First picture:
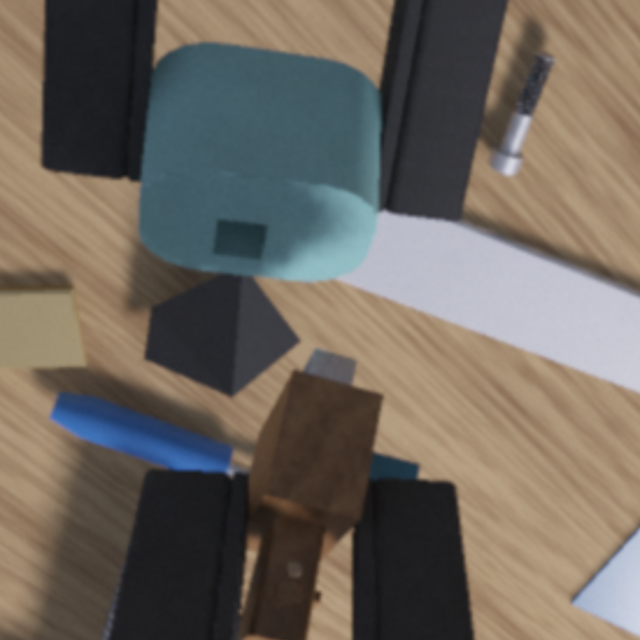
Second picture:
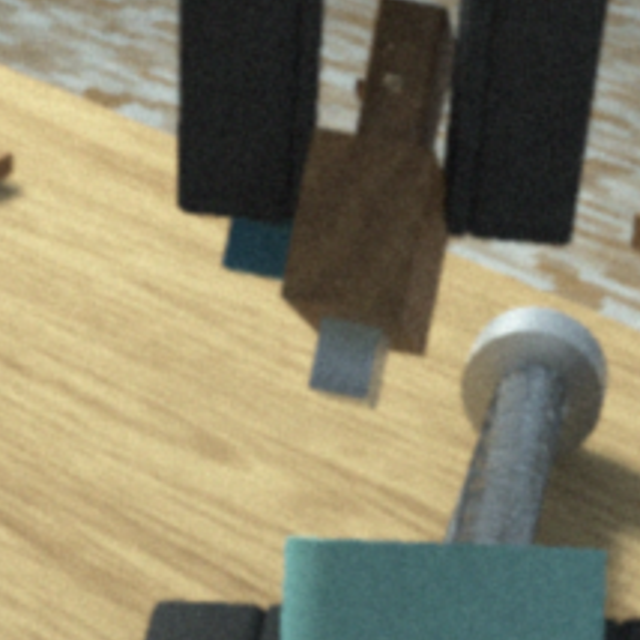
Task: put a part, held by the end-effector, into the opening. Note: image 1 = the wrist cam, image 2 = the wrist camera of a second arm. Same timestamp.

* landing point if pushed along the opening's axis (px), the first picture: x=332, y=269
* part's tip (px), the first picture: x=328, y=365

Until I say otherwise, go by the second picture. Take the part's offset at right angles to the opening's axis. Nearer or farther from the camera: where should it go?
nearer
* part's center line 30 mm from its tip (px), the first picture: x=273, y=620
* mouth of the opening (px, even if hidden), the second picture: x=467, y=546
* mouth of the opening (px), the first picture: x=240, y=240
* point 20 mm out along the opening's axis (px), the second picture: x=477, y=310
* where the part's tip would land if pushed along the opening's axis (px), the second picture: x=337, y=542

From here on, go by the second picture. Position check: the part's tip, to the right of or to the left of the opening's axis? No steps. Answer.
left
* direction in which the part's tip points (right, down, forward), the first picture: [0.16, -0.90, 0.40]

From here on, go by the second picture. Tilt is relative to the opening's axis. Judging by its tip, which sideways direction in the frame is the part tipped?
Left

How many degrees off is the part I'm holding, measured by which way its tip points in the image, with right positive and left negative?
-9°
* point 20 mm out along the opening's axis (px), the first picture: x=228, y=405
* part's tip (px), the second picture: x=343, y=399
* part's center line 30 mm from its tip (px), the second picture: x=411, y=63

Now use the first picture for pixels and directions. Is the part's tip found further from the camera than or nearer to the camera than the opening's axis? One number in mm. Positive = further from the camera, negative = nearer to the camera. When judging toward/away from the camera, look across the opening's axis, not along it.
5
